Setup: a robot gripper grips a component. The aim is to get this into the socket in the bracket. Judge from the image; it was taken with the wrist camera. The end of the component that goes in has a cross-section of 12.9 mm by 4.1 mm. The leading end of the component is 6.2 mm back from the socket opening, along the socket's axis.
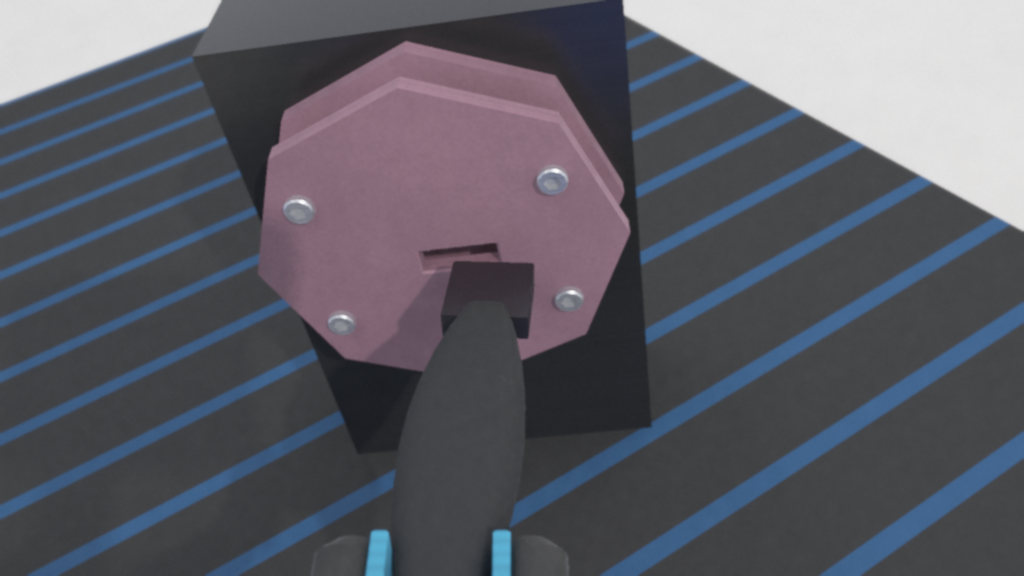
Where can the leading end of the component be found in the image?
(494, 271)
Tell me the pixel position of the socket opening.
(459, 258)
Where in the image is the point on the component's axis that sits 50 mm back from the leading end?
(448, 526)
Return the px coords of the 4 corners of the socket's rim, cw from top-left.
(418, 253), (496, 244), (500, 264), (423, 272)
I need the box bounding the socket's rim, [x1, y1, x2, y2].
[418, 244, 500, 272]
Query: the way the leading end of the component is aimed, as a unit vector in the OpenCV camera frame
[0.09, -0.61, 0.79]
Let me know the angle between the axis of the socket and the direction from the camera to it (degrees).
40.7 degrees
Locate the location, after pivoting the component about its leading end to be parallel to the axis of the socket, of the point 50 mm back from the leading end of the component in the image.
(488, 547)
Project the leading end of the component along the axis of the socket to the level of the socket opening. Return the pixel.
(495, 246)
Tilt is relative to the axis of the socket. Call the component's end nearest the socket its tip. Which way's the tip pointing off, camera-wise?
Away from the camera.
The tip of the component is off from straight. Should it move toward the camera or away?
toward
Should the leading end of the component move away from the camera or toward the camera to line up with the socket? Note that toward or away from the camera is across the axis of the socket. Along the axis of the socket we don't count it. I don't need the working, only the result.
away
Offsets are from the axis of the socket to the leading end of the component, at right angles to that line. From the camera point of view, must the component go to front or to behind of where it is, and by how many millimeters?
To behind, 3 mm
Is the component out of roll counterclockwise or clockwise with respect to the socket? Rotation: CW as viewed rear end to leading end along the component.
clockwise
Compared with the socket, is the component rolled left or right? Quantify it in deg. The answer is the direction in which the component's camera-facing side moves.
right, 6.0 degrees
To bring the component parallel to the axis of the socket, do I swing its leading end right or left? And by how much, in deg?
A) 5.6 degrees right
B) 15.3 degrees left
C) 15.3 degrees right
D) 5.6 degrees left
D
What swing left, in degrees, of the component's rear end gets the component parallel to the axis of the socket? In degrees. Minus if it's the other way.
-5.6
